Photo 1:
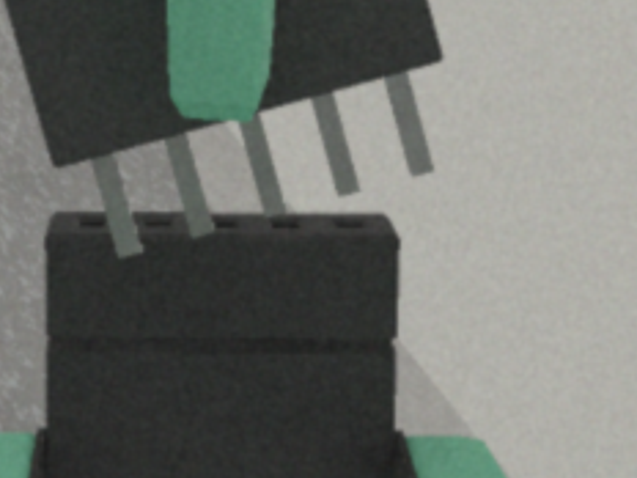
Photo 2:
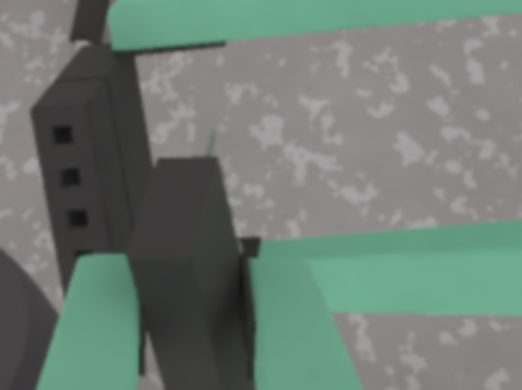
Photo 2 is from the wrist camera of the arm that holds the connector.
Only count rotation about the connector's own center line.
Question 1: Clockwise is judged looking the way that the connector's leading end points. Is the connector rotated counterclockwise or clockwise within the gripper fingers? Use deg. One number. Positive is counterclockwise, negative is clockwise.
14

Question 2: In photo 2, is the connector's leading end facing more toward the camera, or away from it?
Away
